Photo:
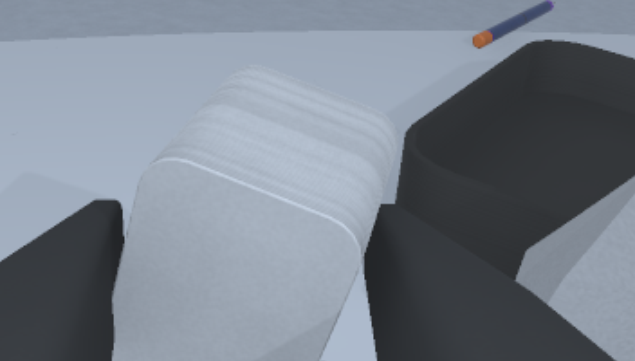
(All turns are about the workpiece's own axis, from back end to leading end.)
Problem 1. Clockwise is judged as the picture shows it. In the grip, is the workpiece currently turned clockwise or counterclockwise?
clockwise
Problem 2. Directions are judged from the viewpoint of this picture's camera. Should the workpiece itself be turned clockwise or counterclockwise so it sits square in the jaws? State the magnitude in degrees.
counterclockwise, 14.4°
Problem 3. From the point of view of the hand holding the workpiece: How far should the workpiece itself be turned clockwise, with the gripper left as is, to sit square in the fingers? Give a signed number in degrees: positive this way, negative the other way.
-14.4
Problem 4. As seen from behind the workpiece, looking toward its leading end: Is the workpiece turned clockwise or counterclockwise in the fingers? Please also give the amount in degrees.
clockwise, 14.4°
